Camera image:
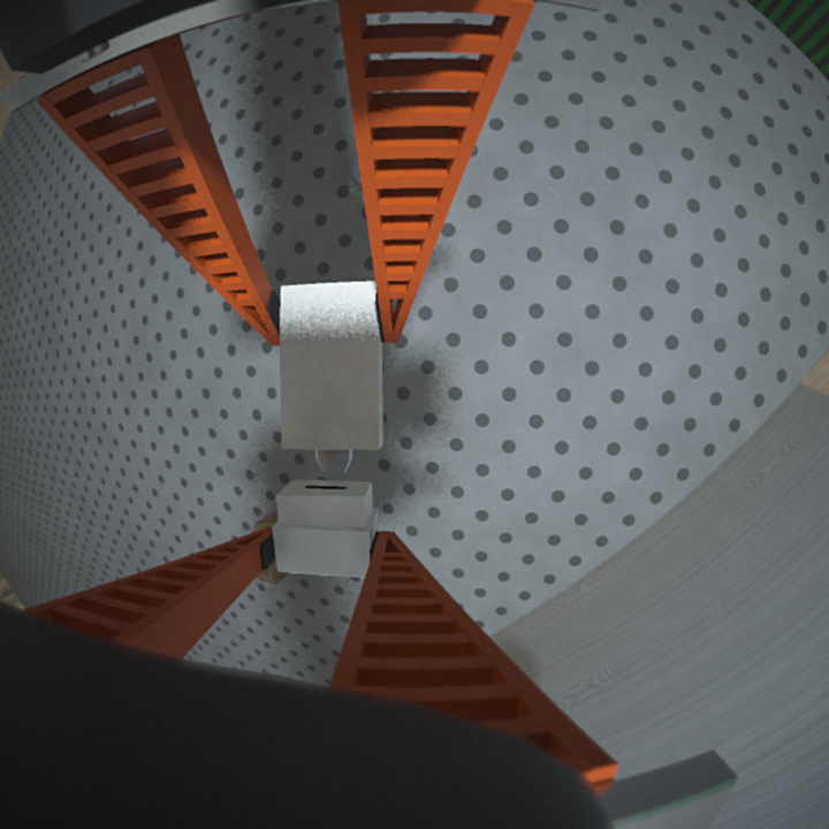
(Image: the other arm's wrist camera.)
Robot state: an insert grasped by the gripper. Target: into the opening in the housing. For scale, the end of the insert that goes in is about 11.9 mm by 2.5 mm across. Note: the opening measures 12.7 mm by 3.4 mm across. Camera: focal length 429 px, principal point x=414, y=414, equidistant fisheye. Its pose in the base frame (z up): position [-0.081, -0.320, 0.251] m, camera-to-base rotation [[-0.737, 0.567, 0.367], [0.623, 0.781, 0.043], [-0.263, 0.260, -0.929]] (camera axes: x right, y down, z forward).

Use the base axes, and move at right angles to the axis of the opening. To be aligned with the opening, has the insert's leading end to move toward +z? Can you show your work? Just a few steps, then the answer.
Move to the right ≈ -2.9 mm, along [-0.66, 0.60, -0.45]
Move away from the viewer ≈ -11.4 mm, along [0.44, -0.17, -0.88]
z: -2.9 × -0.45 + -11.4 × -0.88 = 11.3 mm
Answer: Yes

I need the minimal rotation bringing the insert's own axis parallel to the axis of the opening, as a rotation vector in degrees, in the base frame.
[-2, 2, -1]

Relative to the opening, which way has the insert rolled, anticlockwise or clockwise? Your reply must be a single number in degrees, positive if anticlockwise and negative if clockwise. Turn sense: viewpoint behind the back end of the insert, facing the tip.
1

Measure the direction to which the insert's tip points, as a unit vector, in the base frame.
[0.59, 0.79, 0.19]

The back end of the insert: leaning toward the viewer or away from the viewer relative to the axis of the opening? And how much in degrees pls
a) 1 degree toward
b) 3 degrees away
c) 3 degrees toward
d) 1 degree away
b

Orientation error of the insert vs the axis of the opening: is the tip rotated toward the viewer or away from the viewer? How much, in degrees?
Toward, 3 degrees

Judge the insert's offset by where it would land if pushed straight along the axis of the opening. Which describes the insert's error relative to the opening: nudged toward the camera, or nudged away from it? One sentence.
It's nudged away from the camera.

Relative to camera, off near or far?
Far

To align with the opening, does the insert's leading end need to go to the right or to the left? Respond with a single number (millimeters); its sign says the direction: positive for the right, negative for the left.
-2.9

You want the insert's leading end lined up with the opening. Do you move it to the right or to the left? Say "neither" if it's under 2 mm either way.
Left

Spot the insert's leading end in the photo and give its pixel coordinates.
x=334, y=472

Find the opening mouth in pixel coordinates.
x=325, y=487

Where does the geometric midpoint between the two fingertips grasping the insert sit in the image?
x=334, y=334

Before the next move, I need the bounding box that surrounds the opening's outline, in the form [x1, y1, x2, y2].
[304, 485, 346, 489]

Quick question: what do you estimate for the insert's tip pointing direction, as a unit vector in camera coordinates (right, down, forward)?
[0.01, 1.00, 0.07]

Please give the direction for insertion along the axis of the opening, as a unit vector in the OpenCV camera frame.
[0.00, 0.99, 0.12]

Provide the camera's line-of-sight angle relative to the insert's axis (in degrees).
78 degrees

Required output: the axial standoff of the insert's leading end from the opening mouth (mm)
1.6 mm

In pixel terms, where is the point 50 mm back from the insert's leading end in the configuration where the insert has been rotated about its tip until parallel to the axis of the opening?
x=331, y=311

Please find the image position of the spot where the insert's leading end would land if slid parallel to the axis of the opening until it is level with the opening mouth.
x=334, y=477

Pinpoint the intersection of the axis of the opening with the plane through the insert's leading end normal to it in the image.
x=325, y=482

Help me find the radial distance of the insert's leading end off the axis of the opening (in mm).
11.7 mm
